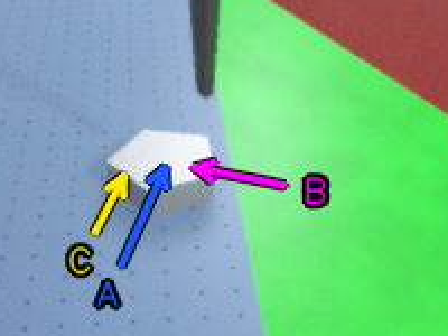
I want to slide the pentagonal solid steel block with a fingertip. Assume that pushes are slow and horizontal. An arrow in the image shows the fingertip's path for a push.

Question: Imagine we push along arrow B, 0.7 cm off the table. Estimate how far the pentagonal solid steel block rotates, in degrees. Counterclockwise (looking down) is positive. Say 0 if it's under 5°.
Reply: 11
